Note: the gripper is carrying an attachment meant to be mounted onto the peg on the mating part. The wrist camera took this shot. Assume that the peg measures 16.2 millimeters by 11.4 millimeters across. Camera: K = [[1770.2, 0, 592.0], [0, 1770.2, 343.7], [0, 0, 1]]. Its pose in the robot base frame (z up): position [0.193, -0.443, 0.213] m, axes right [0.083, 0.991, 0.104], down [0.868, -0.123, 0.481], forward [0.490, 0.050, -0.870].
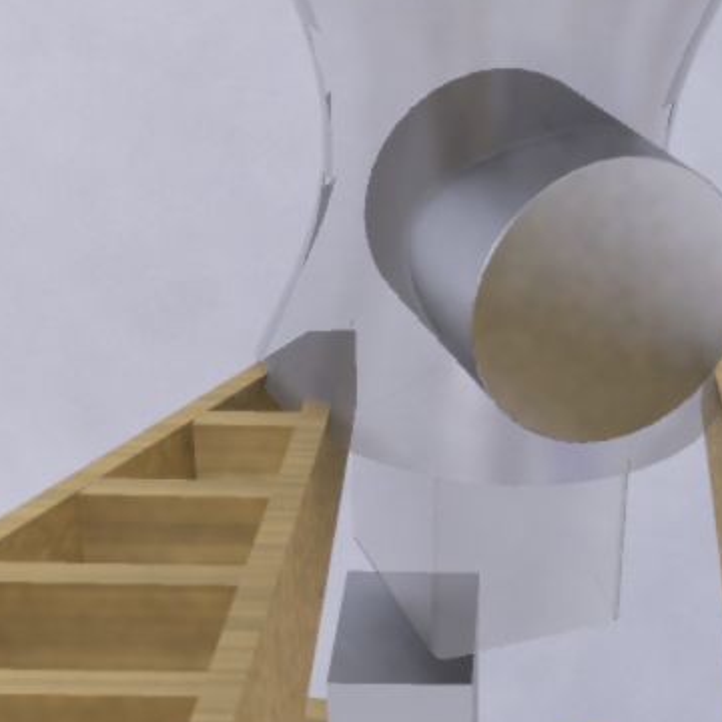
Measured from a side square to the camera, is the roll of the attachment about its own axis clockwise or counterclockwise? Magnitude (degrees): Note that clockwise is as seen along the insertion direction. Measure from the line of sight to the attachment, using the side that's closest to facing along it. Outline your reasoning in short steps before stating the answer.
Across its leading end, its midline runs from (389, 594) to (569, 556)
Square to the camera, that would run from (383, 572) to (578, 577)
So it's rolled about 23° counterclockwise
So: counterclockwise, 23 deg
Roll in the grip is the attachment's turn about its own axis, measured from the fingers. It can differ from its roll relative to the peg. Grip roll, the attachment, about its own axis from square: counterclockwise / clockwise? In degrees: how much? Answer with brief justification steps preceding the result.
Across its leading end, its midline runs from (389, 594) to (569, 556)
Square in the fingers, that would run from (383, 571) to (578, 578)
So it's rolled about 24° counterclockwise
So: counterclockwise, 24 deg
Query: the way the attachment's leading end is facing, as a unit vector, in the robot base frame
[0.99, -0.14, 0.07]
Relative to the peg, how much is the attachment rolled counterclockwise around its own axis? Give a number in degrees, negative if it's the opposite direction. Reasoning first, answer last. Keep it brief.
Across its leading end, its midline runs from (389, 594) to (569, 556)
Matched to the peg, that would run from (383, 571) to (578, 578)
So it's rolled about 24° counterclockwise
So: 24
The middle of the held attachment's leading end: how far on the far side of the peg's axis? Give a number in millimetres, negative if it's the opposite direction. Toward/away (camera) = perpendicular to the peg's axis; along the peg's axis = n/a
1.4
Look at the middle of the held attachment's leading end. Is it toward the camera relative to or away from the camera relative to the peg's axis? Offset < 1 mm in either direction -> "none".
away
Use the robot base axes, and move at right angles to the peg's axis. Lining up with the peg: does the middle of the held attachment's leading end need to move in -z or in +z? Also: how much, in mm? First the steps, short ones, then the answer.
Move right ≈ -6.2 mm, along [0.12, 0.99, 0.03]
Move away from the camera ≈ -1.4 mm, along [0.06, 0.02, -1.00]
z: -6.2 × 0.03 + -1.4 × -1.0 = 1.2 mm
So: +z, 1.2 mm
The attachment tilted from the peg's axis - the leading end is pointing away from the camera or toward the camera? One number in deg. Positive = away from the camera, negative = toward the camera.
-1
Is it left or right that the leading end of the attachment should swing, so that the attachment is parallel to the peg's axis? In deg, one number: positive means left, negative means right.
-1
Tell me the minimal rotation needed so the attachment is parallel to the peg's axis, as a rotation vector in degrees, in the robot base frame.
[0, 1, 1]
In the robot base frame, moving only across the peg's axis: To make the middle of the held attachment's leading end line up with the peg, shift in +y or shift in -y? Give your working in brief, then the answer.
Move right ≈ -6.2 mm, along [0.12, 0.99, 0.03]
Move away from the camera ≈ -1.4 mm, along [0.06, 0.02, -1.00]
y: -6.2 × 0.99 + -1.4 × 0.02 = -6.2 mm
So: -y
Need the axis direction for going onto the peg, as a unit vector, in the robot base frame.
[0.99, -0.12, 0.06]
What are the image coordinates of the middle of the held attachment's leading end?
(481, 575)
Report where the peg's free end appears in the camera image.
(406, 625)
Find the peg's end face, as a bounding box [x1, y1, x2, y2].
[326, 570, 479, 685]
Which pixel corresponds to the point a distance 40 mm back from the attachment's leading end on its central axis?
(495, 110)
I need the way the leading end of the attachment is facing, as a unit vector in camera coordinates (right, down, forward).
[-0.05, 0.91, 0.42]
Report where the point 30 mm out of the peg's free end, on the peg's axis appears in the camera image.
(402, 294)
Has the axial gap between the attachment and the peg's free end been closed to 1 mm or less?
no
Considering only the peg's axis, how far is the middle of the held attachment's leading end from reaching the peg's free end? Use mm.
3.9 mm
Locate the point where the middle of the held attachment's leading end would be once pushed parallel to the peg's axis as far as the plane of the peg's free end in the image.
(480, 614)
